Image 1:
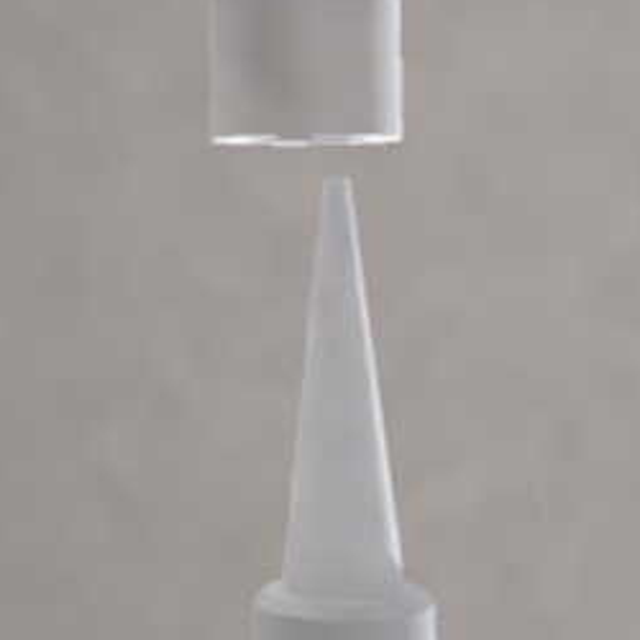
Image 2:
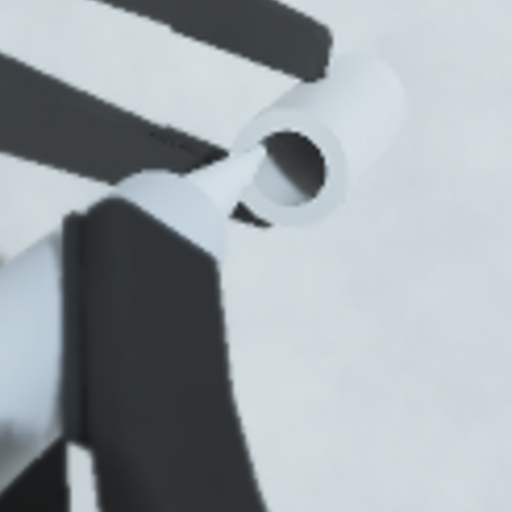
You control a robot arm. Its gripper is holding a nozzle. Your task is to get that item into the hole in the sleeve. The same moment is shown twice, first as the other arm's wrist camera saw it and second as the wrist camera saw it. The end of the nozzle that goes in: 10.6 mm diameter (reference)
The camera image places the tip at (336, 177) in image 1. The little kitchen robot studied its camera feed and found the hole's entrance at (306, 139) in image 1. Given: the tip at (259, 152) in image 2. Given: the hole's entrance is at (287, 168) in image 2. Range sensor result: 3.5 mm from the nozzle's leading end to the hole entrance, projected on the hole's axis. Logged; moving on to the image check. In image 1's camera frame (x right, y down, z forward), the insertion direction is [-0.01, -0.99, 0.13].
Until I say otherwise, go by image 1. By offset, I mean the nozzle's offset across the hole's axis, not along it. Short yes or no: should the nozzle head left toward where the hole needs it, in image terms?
Yes
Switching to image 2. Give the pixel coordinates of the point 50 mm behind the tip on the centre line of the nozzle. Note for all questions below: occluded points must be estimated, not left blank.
(113, 277)
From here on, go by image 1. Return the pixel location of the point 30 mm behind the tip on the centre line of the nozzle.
(341, 527)
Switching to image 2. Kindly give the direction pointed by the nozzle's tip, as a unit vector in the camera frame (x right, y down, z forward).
[0.41, -0.16, 0.90]
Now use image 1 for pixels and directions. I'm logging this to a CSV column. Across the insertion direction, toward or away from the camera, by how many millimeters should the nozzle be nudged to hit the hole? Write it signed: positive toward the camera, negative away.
-3.4
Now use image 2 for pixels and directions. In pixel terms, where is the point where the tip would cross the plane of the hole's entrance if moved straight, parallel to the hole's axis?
(267, 145)
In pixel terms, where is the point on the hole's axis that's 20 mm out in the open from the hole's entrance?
(242, 212)
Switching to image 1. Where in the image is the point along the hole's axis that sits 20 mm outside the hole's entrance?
(309, 364)
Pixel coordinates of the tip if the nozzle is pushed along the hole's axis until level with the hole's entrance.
(335, 137)
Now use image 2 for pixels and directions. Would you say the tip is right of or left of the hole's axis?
Left
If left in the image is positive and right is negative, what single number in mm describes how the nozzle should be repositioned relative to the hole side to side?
-3.1 mm
